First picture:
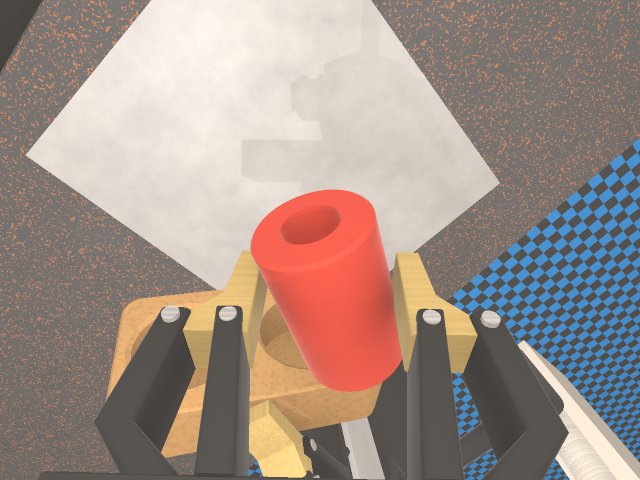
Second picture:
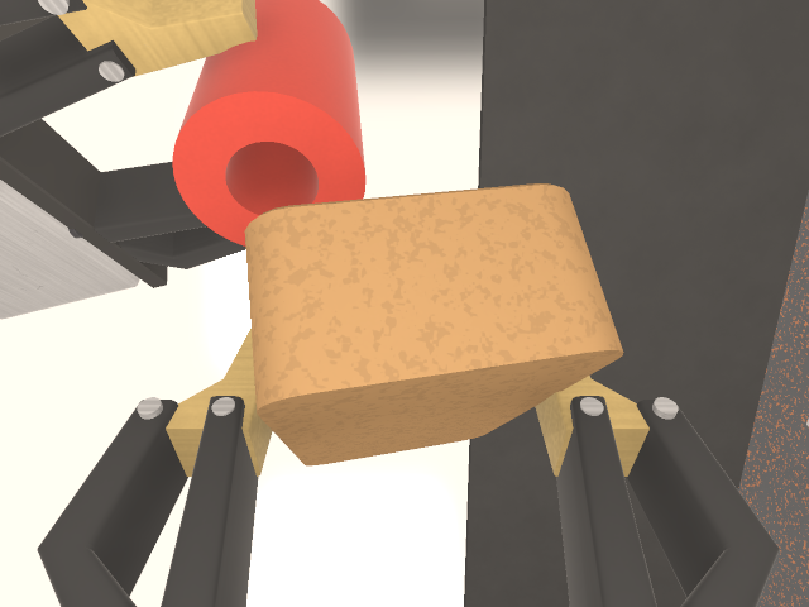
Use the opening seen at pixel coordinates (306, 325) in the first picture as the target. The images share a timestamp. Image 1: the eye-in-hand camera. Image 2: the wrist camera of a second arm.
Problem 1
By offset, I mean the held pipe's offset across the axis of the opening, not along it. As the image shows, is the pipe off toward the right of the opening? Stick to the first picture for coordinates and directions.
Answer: Yes
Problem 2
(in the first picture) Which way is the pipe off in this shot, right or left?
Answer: It's off to the right.
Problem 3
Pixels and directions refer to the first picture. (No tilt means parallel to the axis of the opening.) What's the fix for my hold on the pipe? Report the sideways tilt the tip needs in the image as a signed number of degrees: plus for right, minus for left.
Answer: -20°
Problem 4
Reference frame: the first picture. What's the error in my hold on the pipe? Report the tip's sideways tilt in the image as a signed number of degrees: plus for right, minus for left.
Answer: 20°
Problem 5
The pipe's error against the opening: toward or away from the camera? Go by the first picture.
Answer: Toward
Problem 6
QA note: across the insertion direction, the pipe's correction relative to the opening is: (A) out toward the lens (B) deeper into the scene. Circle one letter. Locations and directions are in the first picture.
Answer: B
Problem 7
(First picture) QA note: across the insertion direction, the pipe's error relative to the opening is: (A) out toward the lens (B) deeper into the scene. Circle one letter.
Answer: A
